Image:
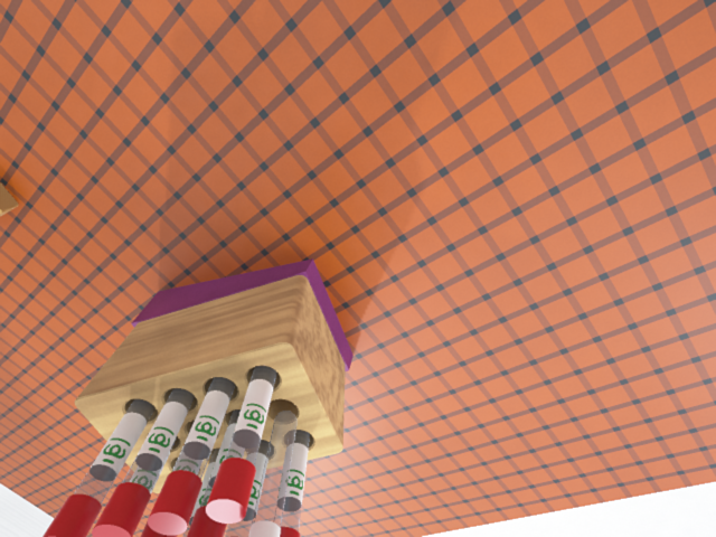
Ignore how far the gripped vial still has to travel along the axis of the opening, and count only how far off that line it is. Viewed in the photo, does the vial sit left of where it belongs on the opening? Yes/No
No
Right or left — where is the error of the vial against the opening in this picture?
Right
